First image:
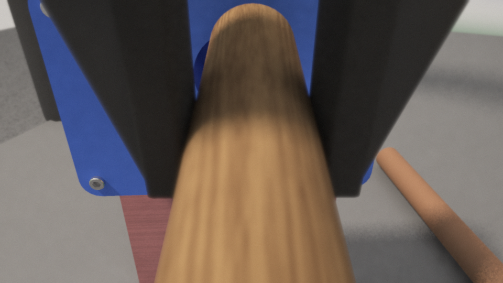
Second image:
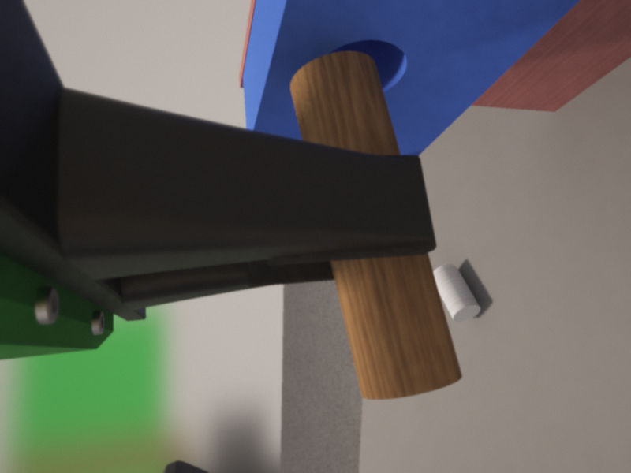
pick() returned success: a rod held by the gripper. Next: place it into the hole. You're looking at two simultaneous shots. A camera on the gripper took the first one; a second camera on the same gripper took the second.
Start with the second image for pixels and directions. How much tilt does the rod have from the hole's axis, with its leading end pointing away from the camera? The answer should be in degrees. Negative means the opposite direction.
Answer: -6
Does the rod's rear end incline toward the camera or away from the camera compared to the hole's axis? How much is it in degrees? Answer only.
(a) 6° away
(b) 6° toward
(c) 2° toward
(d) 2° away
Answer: a
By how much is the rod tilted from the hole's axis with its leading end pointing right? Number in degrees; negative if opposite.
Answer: -6
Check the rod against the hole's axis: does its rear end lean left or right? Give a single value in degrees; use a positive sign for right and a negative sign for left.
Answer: 6
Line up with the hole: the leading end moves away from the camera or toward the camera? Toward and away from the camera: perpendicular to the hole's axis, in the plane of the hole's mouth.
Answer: away
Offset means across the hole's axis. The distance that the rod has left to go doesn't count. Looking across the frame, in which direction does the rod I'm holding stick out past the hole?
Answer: To the left.
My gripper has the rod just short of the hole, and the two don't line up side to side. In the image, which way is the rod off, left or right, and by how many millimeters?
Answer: Left, 6.6 mm
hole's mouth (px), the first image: (237, 75)
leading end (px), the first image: (252, 46)
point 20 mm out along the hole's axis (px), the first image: (239, 106)
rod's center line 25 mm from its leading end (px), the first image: (252, 102)
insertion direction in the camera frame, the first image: [-0.06, -0.50, 0.86]
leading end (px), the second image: (333, 79)
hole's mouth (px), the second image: (360, 73)
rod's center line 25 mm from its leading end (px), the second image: (358, 179)
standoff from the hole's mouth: 5.3 mm
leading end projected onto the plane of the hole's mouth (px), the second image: (330, 59)
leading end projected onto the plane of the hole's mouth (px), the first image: (251, 41)
